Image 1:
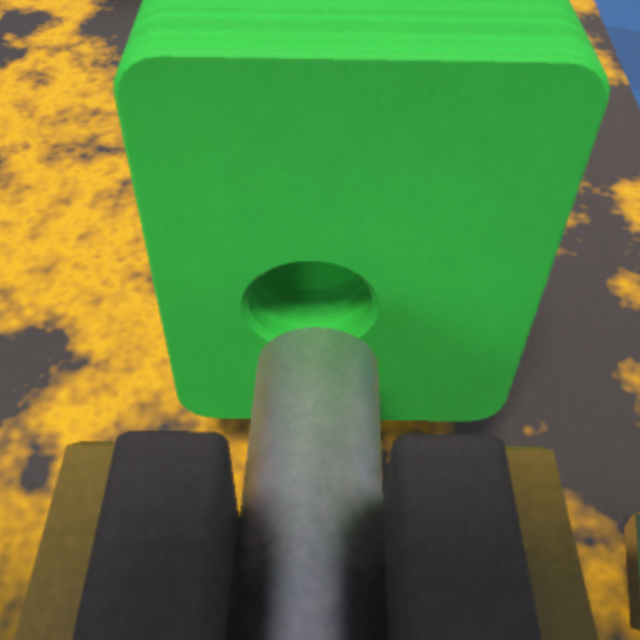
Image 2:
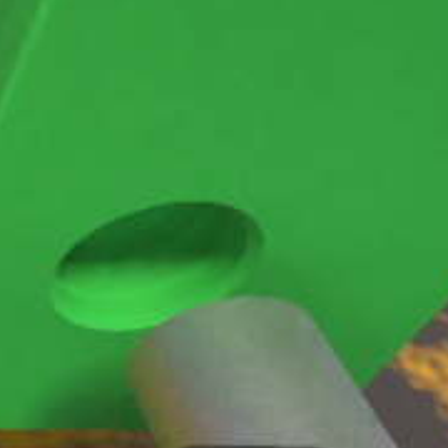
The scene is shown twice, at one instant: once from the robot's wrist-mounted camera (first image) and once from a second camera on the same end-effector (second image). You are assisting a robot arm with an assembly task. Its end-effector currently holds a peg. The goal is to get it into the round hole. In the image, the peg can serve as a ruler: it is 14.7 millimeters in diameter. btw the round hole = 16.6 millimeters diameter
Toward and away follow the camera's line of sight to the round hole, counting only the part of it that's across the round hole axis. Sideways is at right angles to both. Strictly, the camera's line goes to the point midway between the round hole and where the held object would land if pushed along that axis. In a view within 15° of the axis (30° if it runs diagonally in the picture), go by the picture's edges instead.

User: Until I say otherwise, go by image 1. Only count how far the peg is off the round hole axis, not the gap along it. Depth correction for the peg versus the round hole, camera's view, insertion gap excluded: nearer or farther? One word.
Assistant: farther

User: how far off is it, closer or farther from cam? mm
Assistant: closer, 0.8 mm
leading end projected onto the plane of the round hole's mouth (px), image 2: (168, 264)
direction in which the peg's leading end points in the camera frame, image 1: [0.03, -0.66, 0.75]
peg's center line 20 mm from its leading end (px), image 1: (311, 522)
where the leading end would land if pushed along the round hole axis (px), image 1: (318, 304)

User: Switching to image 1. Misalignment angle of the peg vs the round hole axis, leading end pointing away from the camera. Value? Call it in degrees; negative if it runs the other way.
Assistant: 3

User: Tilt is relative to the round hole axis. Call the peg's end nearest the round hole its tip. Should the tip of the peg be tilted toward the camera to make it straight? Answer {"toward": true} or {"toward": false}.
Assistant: {"toward": true}
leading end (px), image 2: (217, 354)
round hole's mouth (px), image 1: (310, 308)

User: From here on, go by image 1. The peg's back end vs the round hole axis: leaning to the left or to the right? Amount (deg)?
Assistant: 2° left

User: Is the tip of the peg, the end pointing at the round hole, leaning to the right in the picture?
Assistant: Yes
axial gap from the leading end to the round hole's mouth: 10.0 mm
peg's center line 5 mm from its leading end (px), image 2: (245, 403)
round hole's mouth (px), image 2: (153, 270)
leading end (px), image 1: (317, 367)
